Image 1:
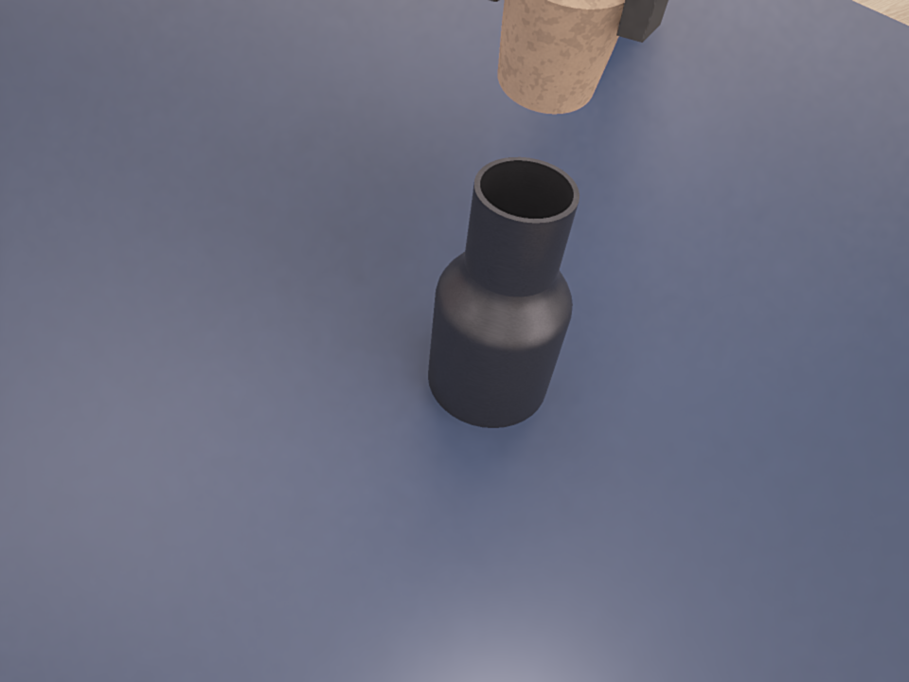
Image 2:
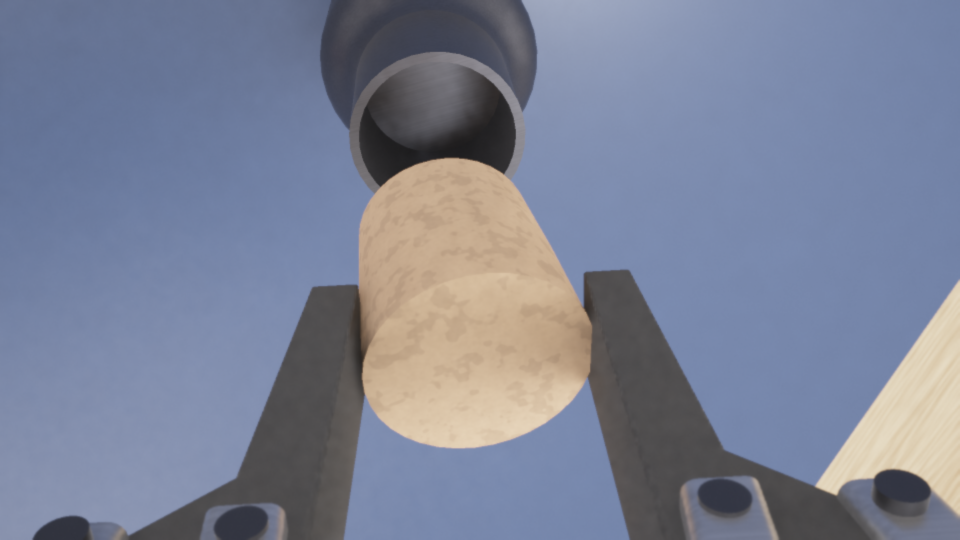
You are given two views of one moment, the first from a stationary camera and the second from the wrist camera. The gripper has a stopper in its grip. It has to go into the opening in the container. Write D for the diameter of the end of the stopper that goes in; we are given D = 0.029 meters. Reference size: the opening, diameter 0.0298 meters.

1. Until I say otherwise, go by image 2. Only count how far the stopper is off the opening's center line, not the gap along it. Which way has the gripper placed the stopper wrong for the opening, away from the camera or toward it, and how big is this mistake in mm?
Away from the camera, 1 mm.
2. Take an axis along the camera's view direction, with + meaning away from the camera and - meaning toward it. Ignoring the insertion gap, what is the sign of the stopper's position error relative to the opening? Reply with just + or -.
+
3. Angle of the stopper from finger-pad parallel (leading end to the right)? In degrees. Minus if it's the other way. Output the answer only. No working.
-8.2
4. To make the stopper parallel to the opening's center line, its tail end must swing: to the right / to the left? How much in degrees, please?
5.5 deg left
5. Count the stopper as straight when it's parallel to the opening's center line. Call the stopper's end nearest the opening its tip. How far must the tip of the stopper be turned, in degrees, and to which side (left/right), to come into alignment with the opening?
5.5 degrees, right
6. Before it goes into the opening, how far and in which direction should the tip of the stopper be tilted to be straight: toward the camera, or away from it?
9.0° away from the camera
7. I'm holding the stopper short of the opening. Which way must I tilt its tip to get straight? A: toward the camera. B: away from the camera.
B
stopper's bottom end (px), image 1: (546, 79)
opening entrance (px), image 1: (526, 188)
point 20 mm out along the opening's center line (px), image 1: (538, 131)
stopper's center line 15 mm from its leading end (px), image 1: (559, 29)
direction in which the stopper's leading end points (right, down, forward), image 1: [-0.09, 0.49, 0.87]
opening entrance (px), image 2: (437, 138)
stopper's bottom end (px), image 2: (444, 232)
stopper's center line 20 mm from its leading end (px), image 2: (466, 314)
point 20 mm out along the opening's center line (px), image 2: (442, 181)
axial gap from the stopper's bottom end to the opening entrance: 37 mm
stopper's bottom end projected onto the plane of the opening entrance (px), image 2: (435, 146)
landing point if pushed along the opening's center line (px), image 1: (523, 190)
